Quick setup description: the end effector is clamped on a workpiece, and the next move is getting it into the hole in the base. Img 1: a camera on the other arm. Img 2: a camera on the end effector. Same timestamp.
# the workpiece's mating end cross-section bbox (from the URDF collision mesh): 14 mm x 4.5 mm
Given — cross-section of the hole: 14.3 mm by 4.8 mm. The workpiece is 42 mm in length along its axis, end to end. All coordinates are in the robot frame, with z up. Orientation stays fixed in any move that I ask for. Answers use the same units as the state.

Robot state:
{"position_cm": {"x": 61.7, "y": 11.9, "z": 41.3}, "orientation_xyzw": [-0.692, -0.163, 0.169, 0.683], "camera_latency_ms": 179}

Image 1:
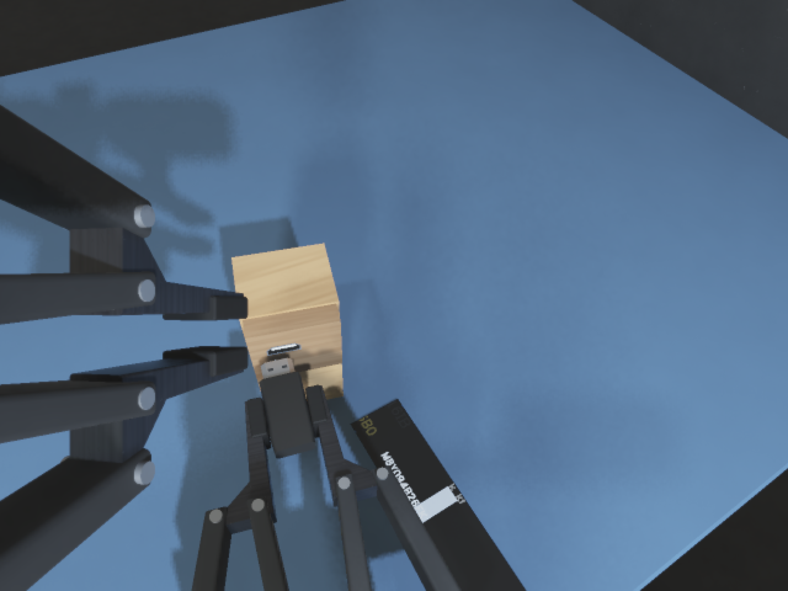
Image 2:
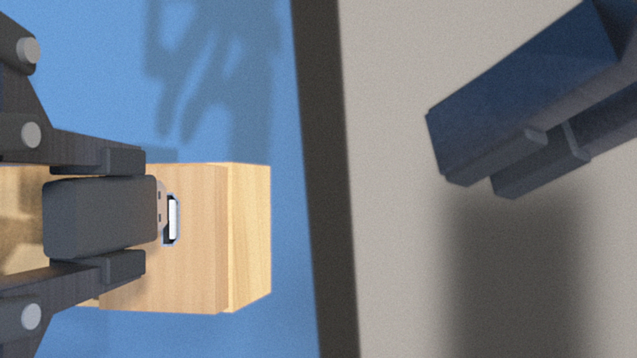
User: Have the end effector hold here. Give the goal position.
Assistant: {"x": 61.7, "y": 11.9, "z": 41.3}
